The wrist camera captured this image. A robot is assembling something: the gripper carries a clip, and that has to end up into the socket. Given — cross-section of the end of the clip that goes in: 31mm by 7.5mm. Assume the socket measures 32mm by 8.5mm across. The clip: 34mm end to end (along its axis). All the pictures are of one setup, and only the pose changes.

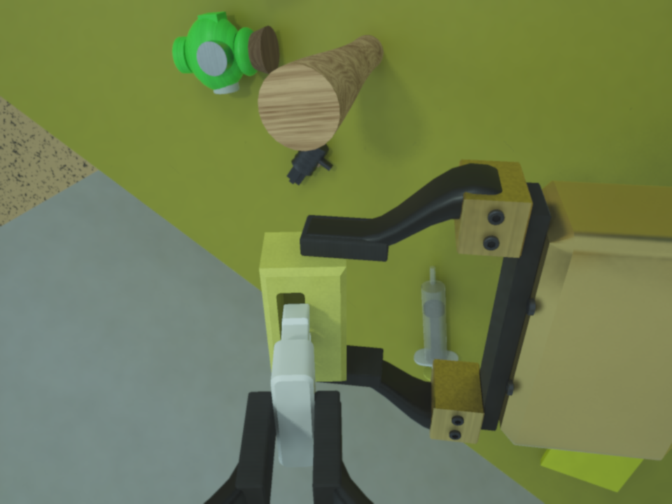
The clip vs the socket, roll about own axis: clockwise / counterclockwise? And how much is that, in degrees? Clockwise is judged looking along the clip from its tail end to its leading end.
0°
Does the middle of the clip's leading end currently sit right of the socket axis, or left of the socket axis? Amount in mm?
2 mm right
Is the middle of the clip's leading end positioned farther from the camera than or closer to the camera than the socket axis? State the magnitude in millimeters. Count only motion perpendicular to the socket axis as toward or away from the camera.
2 mm farther
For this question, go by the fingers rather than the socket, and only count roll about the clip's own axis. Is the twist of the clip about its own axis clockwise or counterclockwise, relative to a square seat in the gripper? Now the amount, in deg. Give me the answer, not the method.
0°
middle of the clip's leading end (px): (298, 339)
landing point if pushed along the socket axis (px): (298, 336)

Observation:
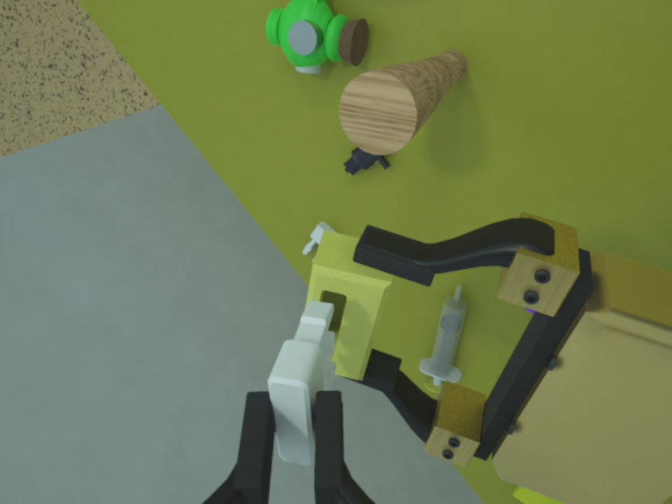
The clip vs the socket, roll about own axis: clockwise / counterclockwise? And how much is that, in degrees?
11° counterclockwise
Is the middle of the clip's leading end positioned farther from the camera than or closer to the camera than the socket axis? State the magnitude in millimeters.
8 mm closer
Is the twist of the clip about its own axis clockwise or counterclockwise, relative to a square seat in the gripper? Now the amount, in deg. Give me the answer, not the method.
1° counterclockwise
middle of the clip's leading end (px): (323, 336)
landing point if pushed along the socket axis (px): (329, 309)

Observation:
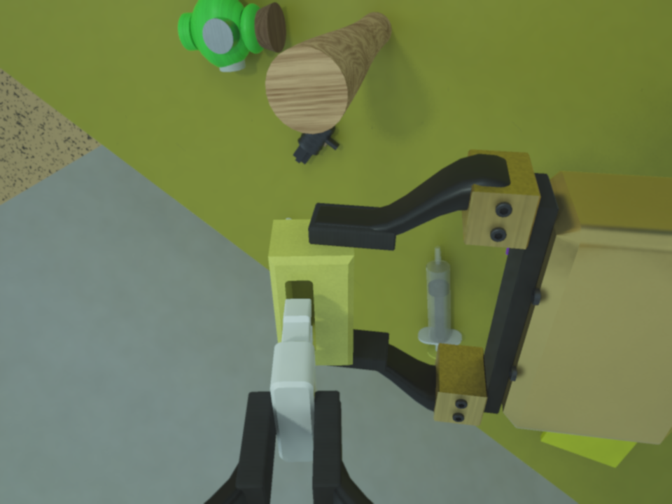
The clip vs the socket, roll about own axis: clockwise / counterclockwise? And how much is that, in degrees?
0°
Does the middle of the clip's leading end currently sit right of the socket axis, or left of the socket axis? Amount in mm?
0 mm
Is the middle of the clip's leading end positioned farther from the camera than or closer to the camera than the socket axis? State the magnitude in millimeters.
0 mm
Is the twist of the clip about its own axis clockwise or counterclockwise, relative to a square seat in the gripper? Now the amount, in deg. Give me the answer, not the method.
0°
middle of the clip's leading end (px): (300, 331)
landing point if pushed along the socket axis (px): (301, 318)

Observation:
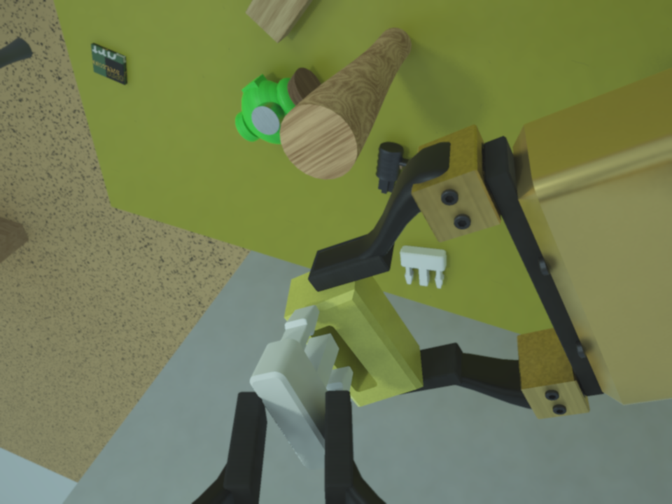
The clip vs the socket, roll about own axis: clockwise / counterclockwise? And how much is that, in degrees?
4° clockwise
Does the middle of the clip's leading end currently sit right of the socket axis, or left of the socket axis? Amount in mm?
7 mm left
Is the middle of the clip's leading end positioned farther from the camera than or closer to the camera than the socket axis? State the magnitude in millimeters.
10 mm closer
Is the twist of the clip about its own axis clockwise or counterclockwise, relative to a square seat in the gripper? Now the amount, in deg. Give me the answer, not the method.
25° counterclockwise
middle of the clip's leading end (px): (324, 342)
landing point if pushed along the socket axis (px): (325, 336)

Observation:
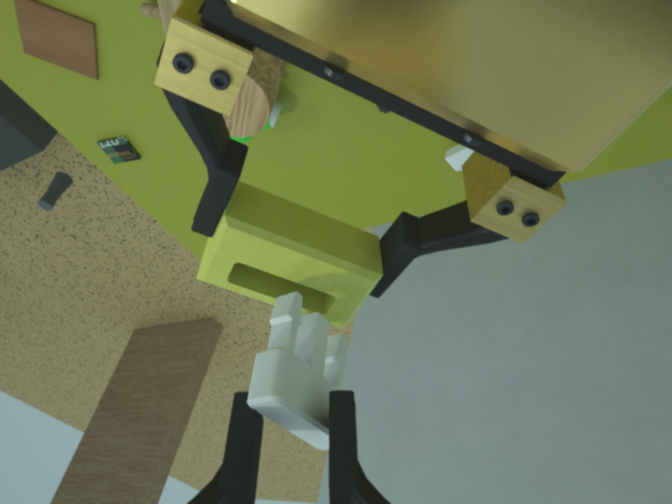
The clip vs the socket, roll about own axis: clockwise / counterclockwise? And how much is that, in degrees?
32° clockwise
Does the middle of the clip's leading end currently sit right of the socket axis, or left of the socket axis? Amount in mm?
10 mm right
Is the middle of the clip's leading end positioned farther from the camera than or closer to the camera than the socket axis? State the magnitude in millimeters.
9 mm farther
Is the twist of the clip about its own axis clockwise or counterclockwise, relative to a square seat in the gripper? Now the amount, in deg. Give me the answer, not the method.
31° counterclockwise
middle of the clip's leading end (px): (313, 318)
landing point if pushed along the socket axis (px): (313, 312)

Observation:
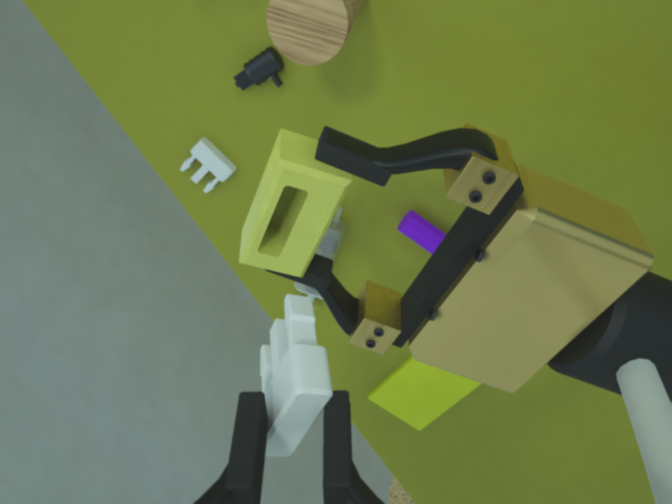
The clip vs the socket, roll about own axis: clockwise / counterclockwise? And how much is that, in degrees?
1° counterclockwise
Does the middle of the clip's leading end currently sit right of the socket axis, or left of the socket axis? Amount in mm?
2 mm right
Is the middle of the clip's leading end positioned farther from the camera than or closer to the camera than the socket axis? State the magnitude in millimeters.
8 mm farther
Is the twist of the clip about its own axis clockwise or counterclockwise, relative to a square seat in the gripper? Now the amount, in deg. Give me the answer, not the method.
22° clockwise
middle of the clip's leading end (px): (284, 325)
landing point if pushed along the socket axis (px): (285, 240)

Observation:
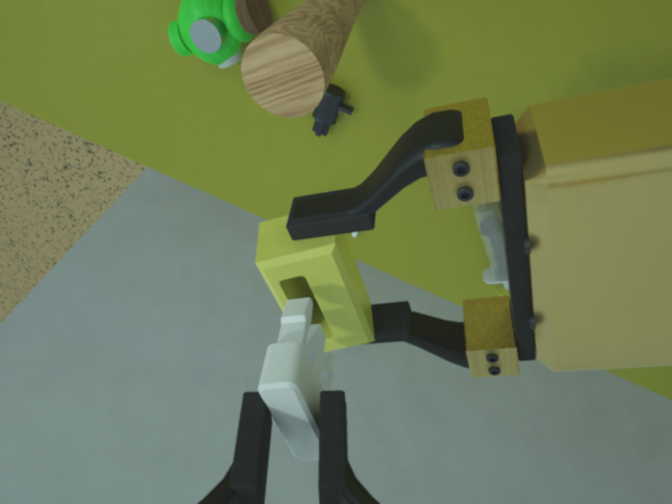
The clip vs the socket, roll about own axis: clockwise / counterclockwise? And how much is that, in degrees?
2° clockwise
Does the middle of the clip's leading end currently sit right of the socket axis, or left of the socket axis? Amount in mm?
1 mm right
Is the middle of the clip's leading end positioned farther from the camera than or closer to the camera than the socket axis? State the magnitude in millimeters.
2 mm closer
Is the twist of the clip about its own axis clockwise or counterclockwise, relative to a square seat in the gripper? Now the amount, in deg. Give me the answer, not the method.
14° counterclockwise
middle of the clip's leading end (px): (311, 330)
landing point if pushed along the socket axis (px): (311, 305)
